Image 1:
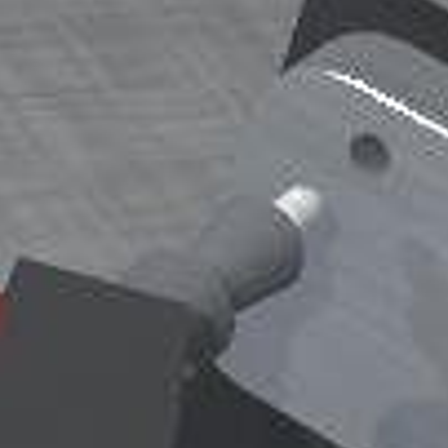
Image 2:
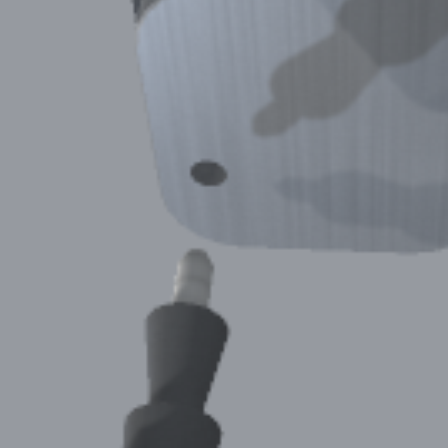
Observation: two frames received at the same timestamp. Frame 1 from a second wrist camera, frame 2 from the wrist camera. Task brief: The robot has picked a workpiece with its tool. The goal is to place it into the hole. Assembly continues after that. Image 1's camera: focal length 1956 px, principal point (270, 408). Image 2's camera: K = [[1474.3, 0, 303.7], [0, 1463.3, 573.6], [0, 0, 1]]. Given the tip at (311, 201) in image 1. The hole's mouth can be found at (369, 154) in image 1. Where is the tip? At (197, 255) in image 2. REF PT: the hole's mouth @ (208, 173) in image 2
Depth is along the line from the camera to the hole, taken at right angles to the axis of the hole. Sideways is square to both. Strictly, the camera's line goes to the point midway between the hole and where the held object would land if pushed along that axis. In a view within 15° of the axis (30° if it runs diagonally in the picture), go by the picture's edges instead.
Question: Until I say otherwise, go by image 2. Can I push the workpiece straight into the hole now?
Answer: Yes. It's lined up and straight, so guide it straight in.
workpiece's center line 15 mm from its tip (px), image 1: (248, 252)
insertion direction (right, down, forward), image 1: [0.48, -0.45, 0.75]
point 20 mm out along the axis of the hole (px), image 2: (193, 282)
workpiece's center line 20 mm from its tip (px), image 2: (181, 370)
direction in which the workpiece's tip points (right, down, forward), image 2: [0.08, -0.89, 0.45]
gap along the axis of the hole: 15 mm
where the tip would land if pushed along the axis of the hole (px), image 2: (208, 173)
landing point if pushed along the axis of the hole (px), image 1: (369, 154)
